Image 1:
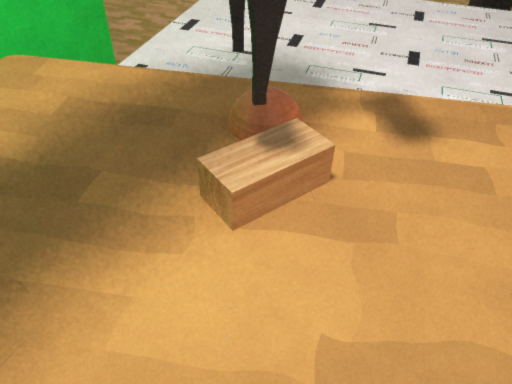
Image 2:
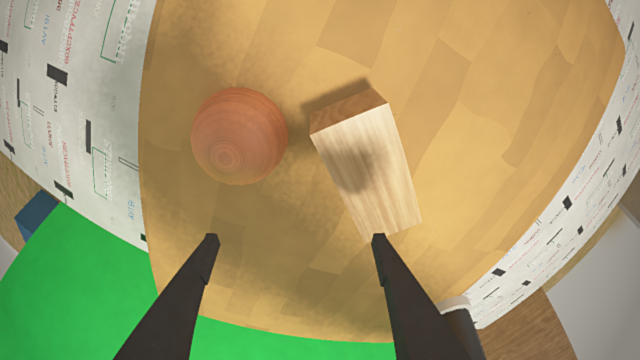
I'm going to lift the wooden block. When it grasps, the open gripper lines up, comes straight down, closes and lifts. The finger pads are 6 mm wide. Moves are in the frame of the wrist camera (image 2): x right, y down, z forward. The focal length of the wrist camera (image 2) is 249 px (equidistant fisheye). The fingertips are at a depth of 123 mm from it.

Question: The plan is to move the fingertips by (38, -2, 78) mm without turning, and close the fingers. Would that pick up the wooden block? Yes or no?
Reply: No

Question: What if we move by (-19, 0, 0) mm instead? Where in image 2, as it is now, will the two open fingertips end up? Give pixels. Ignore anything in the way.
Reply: (188, 236) and (334, 239)

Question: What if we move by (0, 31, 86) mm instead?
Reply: (259, 250) and (350, 250)

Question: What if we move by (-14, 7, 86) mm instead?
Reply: (243, 223) and (335, 223)

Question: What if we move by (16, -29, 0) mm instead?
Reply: (246, 185) and (402, 183)

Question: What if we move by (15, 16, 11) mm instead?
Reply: (253, 263) and (392, 260)

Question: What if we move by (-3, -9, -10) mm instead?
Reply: (205, 225) and (371, 225)

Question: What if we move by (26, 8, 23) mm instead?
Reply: (275, 245) and (404, 241)

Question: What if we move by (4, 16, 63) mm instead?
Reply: (256, 240) and (360, 239)
